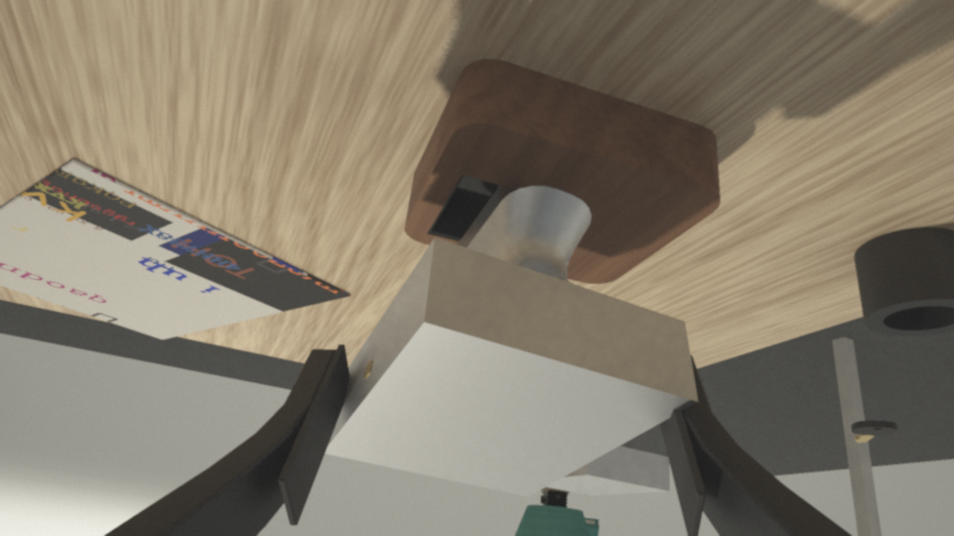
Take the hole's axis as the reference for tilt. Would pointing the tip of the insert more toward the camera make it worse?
No
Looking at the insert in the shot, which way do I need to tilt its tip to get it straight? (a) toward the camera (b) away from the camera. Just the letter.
a
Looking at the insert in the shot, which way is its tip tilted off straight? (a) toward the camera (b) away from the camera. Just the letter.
b
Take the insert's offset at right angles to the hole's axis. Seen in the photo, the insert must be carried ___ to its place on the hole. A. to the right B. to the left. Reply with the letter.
B
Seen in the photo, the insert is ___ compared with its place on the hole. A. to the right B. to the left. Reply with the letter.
A
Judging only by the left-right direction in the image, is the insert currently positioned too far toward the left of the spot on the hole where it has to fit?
No
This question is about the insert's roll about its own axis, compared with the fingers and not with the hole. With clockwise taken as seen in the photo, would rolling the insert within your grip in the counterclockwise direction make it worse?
No
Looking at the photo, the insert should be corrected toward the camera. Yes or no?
No
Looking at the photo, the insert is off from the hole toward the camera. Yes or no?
Yes
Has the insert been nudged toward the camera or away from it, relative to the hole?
Toward it
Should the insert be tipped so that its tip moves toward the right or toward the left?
Its tip should move toward the right.
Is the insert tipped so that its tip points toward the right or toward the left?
Its tip points toward the left.
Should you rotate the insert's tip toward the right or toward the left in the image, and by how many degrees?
Toward the right, 2°
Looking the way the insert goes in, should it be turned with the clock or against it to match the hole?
Against it
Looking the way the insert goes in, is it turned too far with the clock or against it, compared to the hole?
With it
